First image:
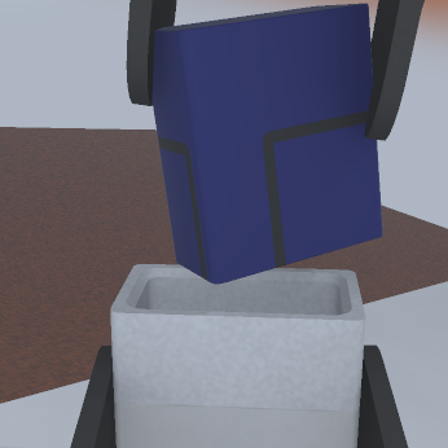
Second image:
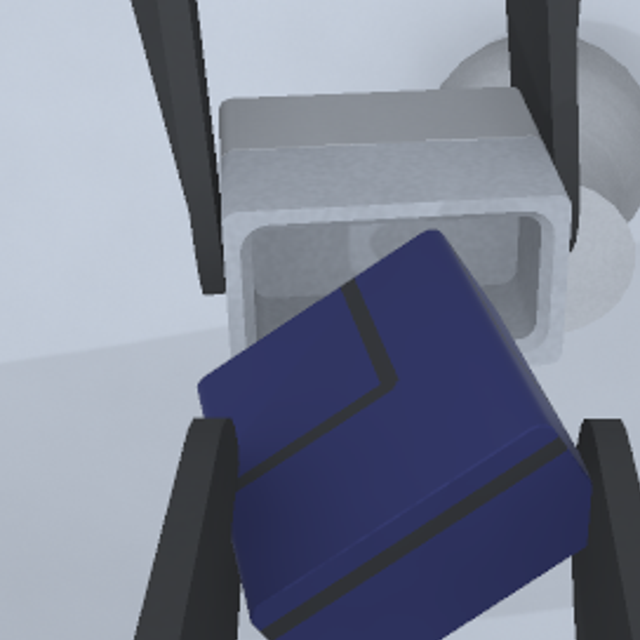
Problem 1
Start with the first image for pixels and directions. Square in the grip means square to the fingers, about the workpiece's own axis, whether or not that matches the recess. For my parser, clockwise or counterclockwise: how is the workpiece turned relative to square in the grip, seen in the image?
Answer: counterclockwise
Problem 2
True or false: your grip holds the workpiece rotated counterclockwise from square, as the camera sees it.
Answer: True
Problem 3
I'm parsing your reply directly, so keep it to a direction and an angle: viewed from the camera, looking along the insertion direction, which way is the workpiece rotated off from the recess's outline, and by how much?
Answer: counterclockwise 31°
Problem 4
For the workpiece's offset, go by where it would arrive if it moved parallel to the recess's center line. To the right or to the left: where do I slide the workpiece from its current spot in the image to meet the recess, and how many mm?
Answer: To the left, 5 mm
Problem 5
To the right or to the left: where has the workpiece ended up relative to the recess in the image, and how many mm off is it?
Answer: To the right, 5 mm
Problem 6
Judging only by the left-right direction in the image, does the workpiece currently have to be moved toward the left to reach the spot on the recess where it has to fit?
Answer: Yes
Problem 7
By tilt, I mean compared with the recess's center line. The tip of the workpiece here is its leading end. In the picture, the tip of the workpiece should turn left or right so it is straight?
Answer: left
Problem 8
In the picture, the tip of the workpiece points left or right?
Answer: right
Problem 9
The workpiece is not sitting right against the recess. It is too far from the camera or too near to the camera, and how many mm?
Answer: Too far from the camera, by 3 mm.
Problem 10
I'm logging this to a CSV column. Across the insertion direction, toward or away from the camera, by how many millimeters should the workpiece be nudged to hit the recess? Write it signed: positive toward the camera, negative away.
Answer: 3
